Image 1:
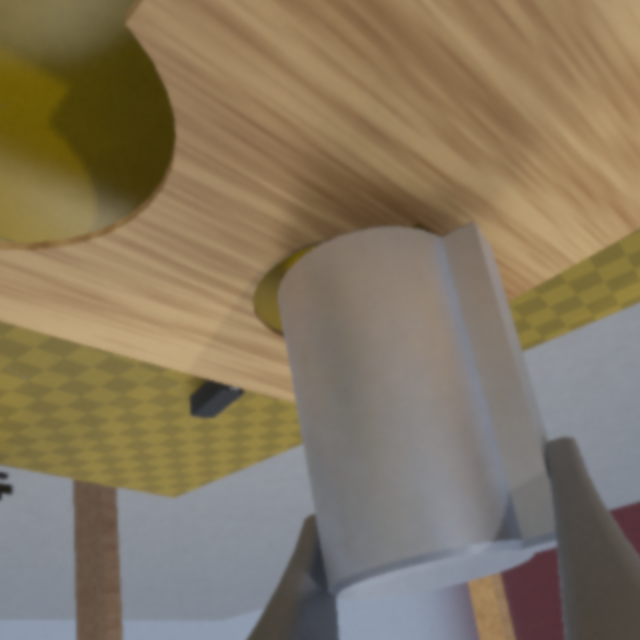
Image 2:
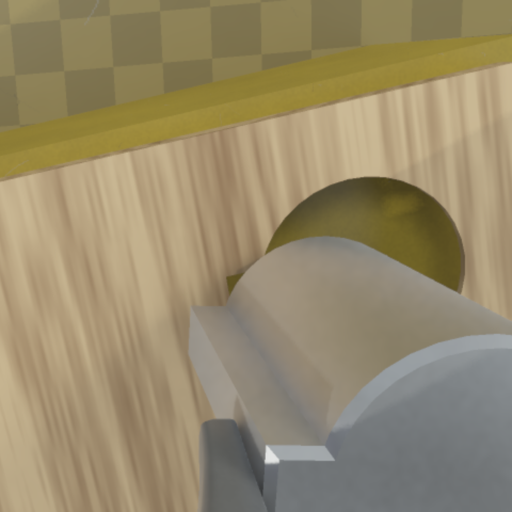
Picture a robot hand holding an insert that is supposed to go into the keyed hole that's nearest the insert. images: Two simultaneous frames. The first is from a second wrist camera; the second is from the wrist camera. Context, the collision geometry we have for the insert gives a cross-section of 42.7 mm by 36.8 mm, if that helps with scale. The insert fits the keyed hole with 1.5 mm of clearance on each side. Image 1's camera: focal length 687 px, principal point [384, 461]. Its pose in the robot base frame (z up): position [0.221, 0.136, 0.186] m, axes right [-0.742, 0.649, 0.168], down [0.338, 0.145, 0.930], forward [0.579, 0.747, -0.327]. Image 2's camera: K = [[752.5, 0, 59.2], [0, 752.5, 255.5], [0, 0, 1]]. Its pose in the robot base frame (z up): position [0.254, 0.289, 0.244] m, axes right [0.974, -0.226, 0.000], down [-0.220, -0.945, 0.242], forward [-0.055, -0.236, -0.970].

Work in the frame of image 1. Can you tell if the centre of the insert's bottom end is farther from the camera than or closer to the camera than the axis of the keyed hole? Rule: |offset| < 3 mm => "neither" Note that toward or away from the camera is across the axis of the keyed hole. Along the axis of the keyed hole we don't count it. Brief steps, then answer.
Image 1: leading end at [369, 282], keyed hole at [345, 297]
Image 2: leading end at [316, 329], keyed hole at [362, 278]
Let g be the gap along the axis, d the offset away from image 1's camera, and s the offset to the right in image 1
s ≈ 5.5 mm
In image 1 it looks -2.1 mm out along the axis: 0.84 g + 0.54 d - 0.01 s = -2.1
In image 2 it looks 12.8 mm across the axis (down is positive): -0.99 d + 0.17 s = 12.8
Solving: g = 5.3 mm, d = -12.0 mm
So: Closer
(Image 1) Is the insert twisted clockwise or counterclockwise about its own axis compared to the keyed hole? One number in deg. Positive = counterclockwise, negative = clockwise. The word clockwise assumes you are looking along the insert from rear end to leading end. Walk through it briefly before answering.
Across its leading end, its midline runs from [286, 322] to [461, 238]
Matched to the keyed hole, that would run from [301, 329] to [449, 228]
So it's rolled about 14° clockwise
So: -14
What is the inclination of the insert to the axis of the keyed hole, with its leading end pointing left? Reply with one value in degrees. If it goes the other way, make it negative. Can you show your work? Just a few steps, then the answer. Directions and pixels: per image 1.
Leading end at [369, 282]
50 mm back along its center line: [423, 523]
If it were straight, that would be at [414, 523]
The difference has a component of 8.5 px right
At about 5.67 px/mm, that's 8.5 / 5.67 = 1.5 mm
Its rear end leans asin(1.5 / 50) = 2° that way, so its leading end points left
So: 2
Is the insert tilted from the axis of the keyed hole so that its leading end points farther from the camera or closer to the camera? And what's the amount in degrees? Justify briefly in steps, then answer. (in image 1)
If it were straight, the insert would be seen about 56° from end-on
It's seen about 58° from end-on
Its rear end leans 58 - 56 = 2° farther from the camera, so its leading end points closer to the camera
So: 2° closer
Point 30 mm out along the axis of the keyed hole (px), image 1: [366, 423]
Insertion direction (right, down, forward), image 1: [-0.17, -0.93, 0.33]
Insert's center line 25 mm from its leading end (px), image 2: [365, 378]
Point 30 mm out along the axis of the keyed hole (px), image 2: [437, 330]
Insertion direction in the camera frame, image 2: [0.00, -0.24, 0.97]
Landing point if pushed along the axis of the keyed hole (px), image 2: [307, 320]
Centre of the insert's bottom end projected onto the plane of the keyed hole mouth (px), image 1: [364, 260]
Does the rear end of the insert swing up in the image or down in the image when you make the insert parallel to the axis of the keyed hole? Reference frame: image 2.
Down
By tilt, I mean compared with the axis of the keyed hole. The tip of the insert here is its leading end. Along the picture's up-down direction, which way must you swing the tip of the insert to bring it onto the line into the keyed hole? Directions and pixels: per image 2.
Upward
